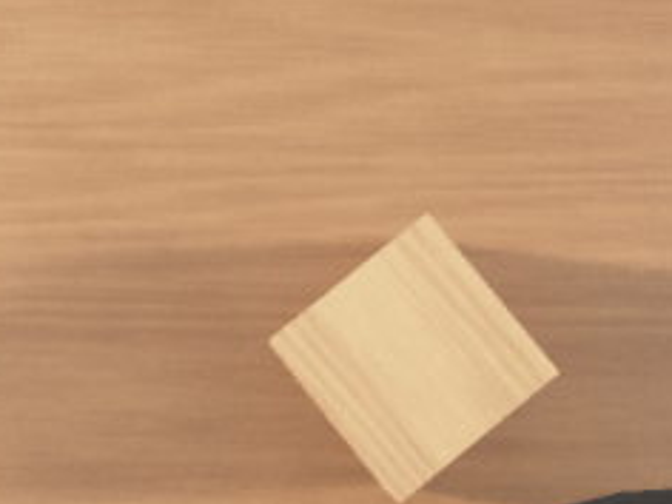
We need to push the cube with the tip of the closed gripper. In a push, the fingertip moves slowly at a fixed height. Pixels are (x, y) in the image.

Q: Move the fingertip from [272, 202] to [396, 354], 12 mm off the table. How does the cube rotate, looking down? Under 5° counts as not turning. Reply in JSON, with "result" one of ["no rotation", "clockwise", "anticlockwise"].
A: {"result": "no rotation"}
